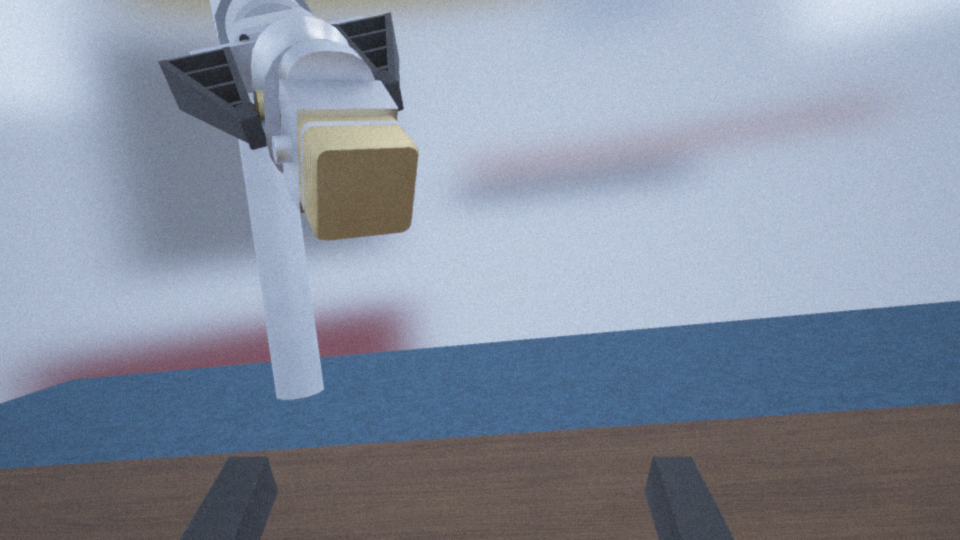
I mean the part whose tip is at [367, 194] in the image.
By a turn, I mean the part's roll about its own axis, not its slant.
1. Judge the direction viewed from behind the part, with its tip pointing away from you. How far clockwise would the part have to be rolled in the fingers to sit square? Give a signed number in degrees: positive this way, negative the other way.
+14
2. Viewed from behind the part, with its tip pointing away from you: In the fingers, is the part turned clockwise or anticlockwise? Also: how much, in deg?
Anticlockwise, 14°
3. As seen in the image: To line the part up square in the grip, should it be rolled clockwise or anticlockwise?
Anticlockwise
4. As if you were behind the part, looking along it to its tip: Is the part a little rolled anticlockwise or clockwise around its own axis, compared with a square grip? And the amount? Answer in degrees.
Anticlockwise, 14°
